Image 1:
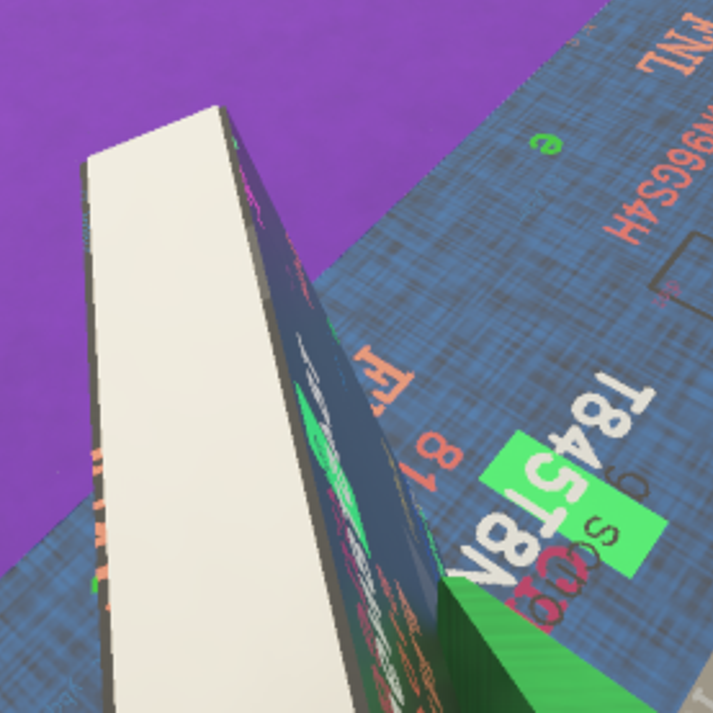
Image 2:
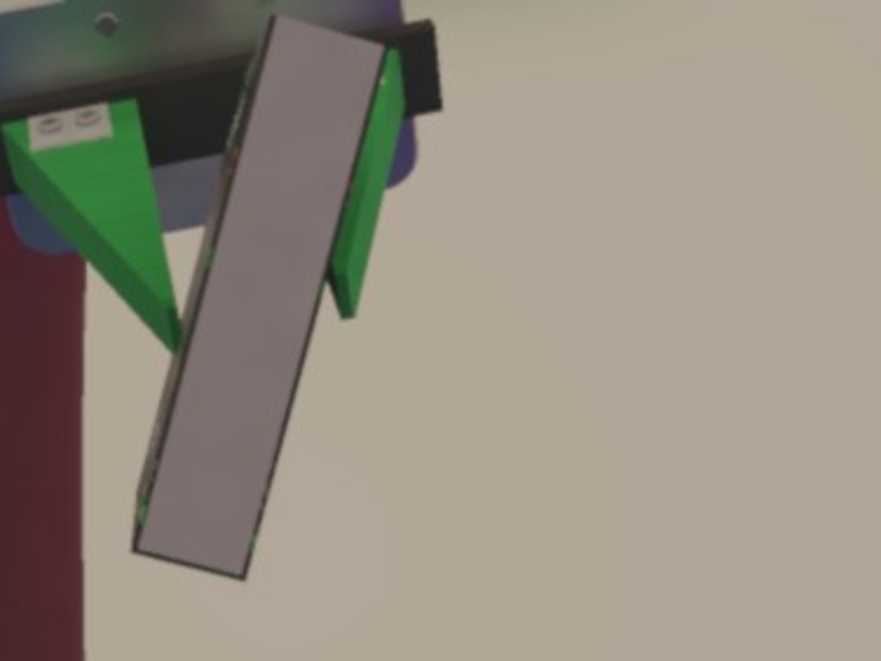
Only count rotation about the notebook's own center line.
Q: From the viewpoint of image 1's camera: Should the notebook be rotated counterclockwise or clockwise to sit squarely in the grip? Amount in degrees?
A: Clockwise, 26°
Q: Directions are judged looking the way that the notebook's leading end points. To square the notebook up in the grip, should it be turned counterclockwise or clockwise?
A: Clockwise
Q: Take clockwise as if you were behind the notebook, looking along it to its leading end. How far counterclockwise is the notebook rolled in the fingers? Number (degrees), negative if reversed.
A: 26
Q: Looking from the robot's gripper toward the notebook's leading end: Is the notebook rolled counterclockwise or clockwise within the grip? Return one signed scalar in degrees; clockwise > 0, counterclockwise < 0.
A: -26
